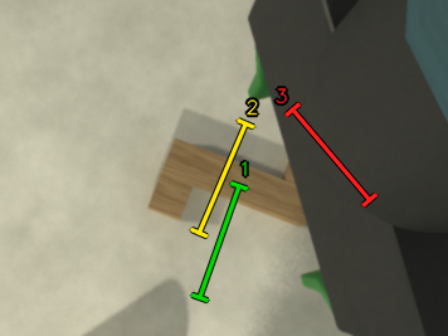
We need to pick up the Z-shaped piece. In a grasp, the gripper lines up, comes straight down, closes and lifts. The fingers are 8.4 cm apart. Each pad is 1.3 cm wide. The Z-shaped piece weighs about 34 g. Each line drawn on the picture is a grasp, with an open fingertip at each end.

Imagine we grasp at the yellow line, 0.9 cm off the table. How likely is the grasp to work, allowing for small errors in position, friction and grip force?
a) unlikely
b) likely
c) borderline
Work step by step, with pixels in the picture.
Open fingertips: (199, 232) and (245, 123)
Way in: clear.
The fingers overlap it by 0.6 cm from their tips.
Width at the pads: 2.3 cm
Once gripped, the pads press on it head-on.
Weight: about 34 g
Center of mass: (238, 183), 1.2 cm horizontally from the middle of where it's gripped
The pads can hold that.
Answer: b
